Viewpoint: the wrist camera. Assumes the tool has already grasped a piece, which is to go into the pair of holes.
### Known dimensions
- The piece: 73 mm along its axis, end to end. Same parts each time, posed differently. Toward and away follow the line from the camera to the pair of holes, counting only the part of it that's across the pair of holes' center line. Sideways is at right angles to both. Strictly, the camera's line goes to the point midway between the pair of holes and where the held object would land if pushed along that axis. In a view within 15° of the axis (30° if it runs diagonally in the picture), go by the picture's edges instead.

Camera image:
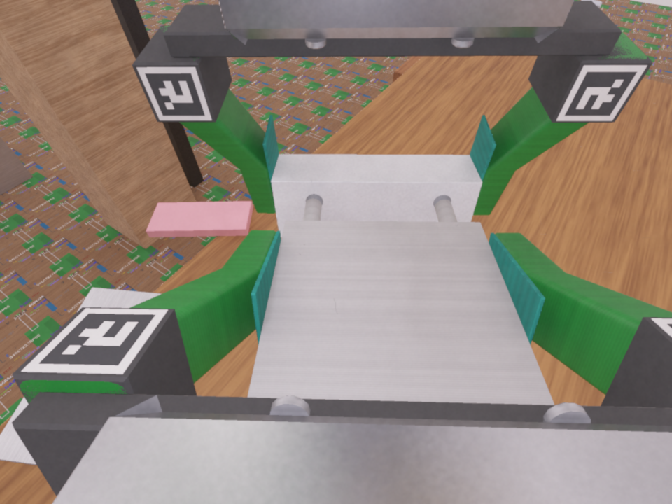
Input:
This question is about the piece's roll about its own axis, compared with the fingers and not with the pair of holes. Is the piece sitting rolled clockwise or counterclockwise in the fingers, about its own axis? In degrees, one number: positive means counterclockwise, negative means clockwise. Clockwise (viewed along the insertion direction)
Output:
0.0
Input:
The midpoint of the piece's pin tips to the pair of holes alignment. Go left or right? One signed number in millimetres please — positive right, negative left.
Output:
0.1
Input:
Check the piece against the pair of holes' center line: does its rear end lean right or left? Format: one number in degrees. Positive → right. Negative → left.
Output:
0.1
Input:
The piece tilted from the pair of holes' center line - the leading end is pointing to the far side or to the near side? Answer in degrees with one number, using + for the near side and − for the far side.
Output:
0.0
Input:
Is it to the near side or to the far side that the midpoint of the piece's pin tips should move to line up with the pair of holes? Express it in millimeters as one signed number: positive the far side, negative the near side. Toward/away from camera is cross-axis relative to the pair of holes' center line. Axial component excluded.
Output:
0.0
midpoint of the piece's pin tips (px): (378, 204)
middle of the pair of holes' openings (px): (378, 201)
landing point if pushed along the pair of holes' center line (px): (377, 202)
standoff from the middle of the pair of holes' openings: 1.7 mm

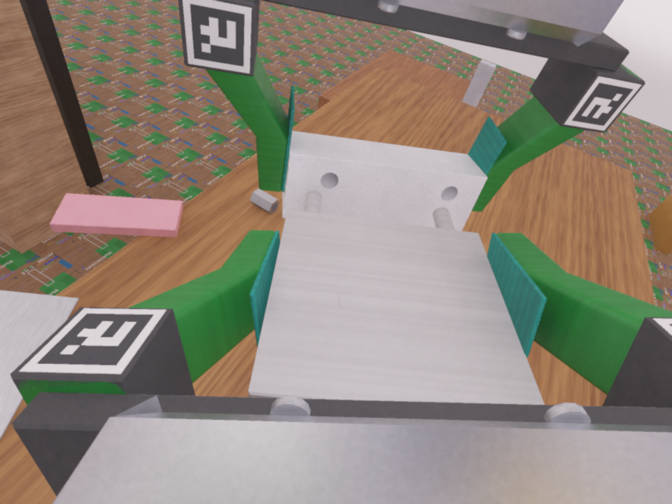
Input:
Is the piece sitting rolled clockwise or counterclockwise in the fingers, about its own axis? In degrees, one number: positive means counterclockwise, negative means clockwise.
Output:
-8.2
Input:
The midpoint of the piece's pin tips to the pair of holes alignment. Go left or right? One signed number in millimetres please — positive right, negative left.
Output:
6.5
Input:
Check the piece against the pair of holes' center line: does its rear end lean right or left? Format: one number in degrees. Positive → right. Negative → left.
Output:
-8.9
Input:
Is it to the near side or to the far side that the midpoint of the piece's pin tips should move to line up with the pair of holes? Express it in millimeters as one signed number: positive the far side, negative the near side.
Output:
-0.9
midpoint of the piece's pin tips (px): (377, 204)
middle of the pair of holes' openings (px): (391, 187)
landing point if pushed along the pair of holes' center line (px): (375, 197)
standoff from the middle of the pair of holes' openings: 5.0 mm

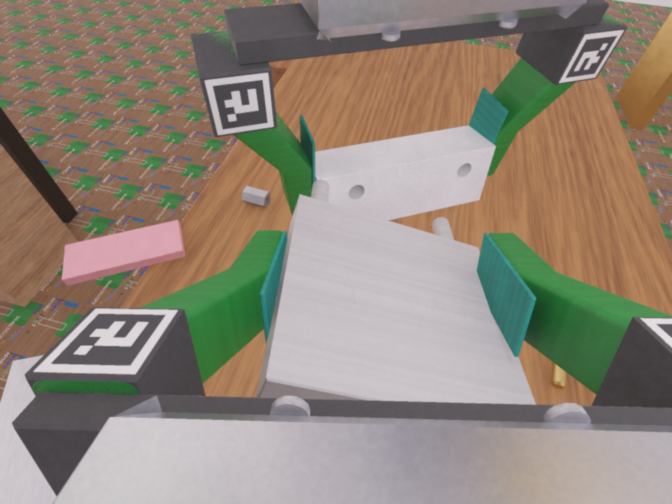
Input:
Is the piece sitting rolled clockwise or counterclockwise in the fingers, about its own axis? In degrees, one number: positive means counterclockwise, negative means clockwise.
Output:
-19.5
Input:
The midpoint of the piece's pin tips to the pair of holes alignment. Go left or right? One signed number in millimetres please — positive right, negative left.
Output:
13.2
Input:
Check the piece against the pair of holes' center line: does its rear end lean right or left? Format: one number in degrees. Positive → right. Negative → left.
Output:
-15.6
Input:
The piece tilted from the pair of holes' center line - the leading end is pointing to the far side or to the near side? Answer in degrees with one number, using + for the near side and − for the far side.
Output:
-13.0
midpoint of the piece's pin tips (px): (382, 204)
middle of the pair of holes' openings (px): (412, 180)
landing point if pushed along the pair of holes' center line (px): (371, 188)
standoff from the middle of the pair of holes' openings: 10.1 mm

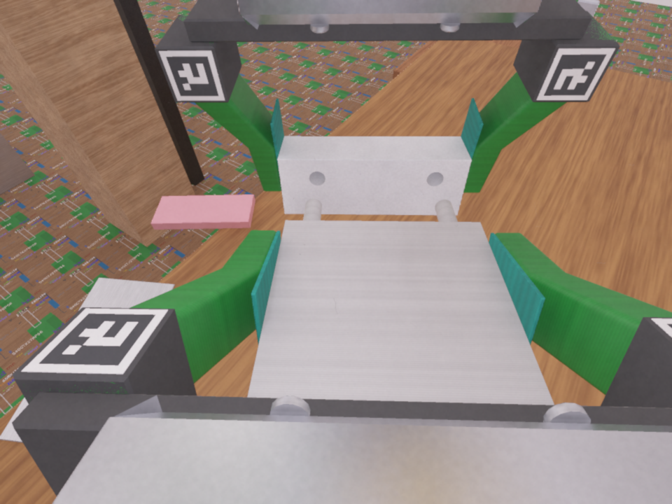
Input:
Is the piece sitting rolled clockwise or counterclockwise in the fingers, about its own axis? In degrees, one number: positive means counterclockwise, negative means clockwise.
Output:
0.0
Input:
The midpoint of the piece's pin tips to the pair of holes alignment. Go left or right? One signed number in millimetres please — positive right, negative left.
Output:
0.0
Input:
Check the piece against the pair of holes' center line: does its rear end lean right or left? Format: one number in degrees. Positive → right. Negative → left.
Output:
0.0
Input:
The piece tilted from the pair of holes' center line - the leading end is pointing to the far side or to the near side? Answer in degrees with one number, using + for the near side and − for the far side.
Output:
0.0
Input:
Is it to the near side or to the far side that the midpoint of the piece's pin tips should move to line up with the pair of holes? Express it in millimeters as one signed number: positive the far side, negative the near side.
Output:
0.0
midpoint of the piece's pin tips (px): (378, 204)
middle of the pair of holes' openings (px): (375, 179)
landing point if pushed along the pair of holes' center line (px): (375, 179)
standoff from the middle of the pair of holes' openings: 16.5 mm

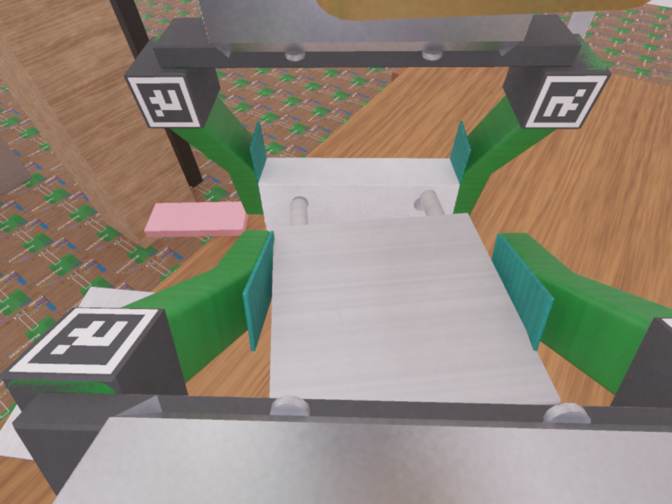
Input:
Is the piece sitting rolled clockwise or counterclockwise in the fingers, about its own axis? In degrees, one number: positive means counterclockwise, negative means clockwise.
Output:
-0.3
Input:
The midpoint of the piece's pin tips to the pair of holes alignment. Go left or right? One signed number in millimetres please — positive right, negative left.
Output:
-0.9
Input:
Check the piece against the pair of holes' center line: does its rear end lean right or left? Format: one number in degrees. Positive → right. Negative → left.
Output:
6.9
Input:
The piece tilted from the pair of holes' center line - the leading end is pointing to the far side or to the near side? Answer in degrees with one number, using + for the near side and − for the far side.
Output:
5.4
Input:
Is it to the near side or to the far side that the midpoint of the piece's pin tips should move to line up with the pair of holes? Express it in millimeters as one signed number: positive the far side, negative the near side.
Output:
6.0
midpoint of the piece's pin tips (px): (363, 199)
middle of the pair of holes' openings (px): (360, 203)
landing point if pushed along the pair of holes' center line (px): (363, 189)
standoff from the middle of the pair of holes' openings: 6.1 mm

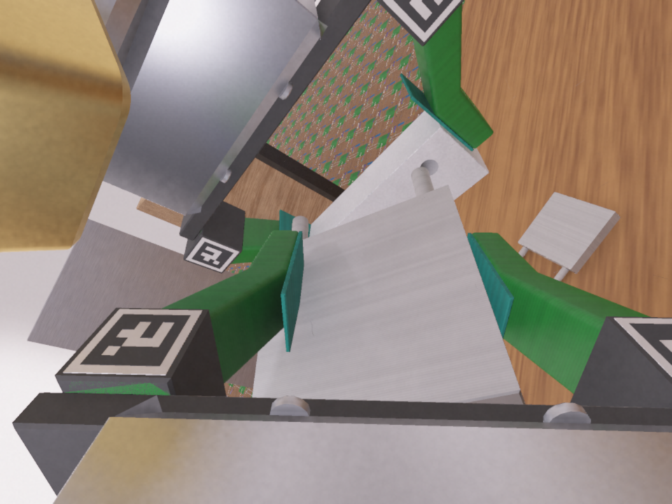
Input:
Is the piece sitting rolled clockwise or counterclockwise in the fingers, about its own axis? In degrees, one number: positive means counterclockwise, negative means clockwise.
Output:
26.1
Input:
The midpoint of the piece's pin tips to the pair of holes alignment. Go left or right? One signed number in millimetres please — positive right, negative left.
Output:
9.0
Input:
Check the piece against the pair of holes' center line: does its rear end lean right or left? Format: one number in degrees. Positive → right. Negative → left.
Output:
2.4
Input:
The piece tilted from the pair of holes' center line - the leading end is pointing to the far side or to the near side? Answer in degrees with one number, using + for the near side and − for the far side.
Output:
6.0
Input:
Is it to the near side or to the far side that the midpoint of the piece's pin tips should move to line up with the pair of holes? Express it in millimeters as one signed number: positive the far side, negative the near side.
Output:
9.8
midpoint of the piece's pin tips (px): (356, 198)
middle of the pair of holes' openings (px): (383, 208)
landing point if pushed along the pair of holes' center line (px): (356, 187)
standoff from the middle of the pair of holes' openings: 6.4 mm

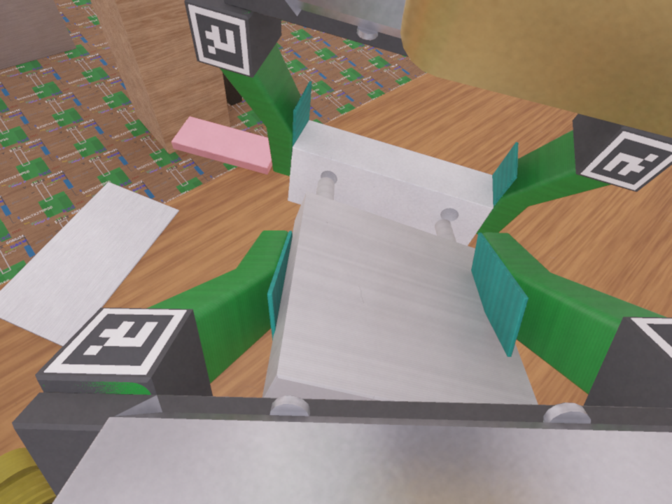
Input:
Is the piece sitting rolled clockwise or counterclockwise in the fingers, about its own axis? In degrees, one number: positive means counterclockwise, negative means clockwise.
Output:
-22.0
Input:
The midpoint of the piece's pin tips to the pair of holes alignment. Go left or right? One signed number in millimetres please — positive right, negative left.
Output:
0.0
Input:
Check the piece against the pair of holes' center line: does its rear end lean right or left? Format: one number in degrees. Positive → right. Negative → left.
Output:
12.2
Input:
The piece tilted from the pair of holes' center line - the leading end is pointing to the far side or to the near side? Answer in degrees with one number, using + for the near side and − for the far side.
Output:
-6.7
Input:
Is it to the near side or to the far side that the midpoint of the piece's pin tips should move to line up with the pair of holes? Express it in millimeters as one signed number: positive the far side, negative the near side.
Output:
0.0
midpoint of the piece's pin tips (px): (386, 204)
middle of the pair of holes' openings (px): (388, 196)
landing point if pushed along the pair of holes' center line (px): (388, 196)
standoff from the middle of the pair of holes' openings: 4.7 mm

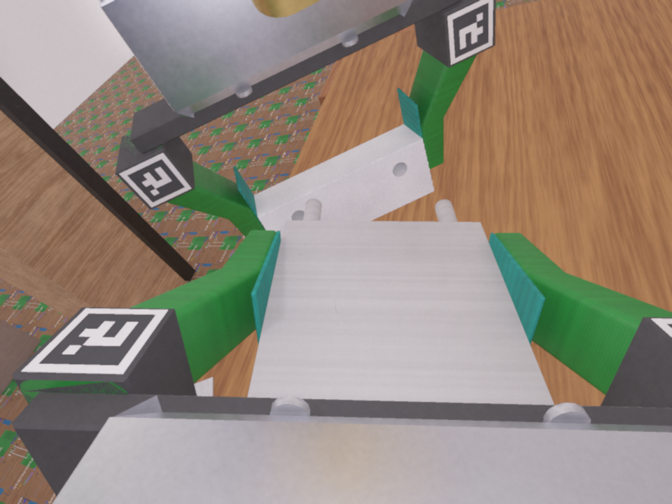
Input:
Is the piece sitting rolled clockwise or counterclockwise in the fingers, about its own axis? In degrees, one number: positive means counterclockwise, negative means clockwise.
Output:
0.0
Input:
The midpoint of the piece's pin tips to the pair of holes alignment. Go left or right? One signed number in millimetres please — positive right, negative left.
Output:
-6.4
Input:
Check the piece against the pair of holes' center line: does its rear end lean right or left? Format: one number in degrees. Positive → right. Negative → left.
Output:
-17.4
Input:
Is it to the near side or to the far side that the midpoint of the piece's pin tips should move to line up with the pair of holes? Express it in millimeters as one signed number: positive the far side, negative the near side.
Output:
3.2
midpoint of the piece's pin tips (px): (378, 204)
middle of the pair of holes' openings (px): (349, 193)
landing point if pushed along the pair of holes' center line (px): (359, 178)
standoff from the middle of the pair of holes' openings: 22.0 mm
